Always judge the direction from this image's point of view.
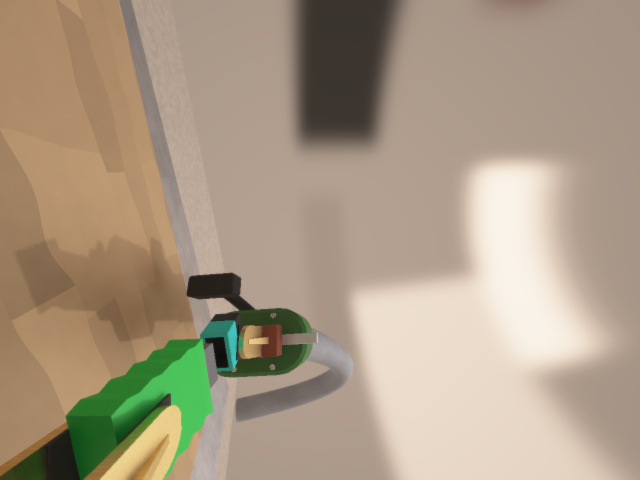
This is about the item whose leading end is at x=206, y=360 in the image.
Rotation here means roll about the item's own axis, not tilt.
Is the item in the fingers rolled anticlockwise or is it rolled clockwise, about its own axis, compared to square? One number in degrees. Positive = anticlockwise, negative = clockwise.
4
